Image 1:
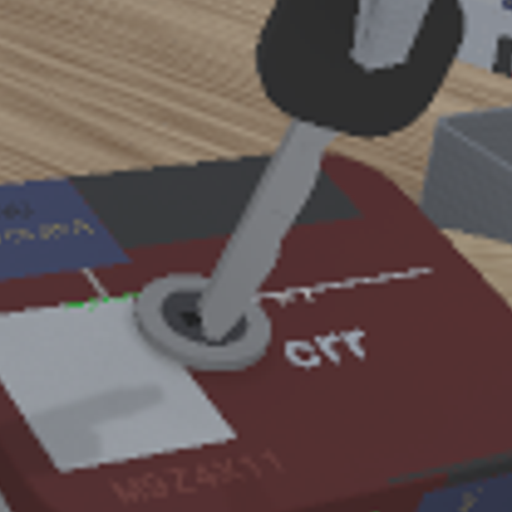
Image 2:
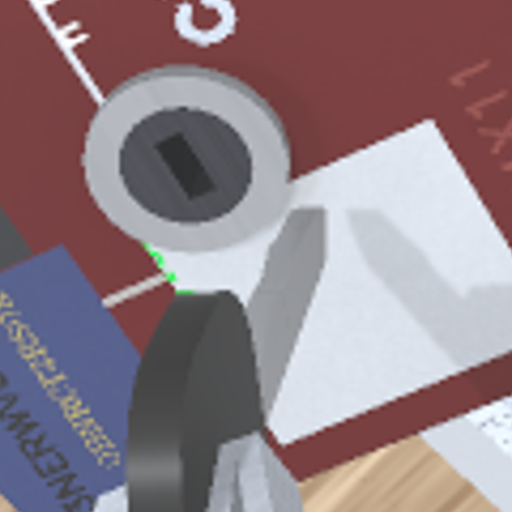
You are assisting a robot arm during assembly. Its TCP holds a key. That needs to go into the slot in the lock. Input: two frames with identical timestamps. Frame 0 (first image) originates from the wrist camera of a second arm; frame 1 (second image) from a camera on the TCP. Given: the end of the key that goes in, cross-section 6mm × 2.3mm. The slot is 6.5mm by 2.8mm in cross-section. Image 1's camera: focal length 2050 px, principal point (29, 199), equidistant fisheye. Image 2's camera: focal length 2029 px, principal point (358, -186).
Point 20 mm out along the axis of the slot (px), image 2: (152, 300)
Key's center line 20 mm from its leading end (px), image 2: (271, 320)
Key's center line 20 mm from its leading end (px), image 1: (276, 207)
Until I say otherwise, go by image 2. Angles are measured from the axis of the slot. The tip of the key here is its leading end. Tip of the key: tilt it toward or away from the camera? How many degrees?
Toward, 9°
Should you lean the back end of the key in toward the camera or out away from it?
away
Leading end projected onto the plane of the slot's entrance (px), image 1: (199, 371)
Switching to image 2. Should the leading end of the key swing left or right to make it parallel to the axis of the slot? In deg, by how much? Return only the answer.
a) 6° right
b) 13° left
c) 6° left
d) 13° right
c
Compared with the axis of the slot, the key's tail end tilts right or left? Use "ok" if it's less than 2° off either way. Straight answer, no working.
Left
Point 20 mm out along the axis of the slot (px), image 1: (240, 196)
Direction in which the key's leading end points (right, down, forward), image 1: [-0.36, 0.81, 0.47]
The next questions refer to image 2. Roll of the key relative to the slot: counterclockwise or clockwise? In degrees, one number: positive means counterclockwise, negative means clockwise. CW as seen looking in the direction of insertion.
-21
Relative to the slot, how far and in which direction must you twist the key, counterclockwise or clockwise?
Twist it 21° counterclockwise.
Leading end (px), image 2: (312, 217)
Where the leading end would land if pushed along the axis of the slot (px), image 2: (318, 177)
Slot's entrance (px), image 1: (204, 317)
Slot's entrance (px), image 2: (185, 166)
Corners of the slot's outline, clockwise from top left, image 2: (153, 144), (180, 131), (217, 188), (190, 200)
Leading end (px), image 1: (210, 333)
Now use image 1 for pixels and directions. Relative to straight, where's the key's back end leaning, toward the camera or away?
It's leaning away from the camera.
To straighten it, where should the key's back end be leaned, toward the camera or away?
It should be leaned toward the camera.
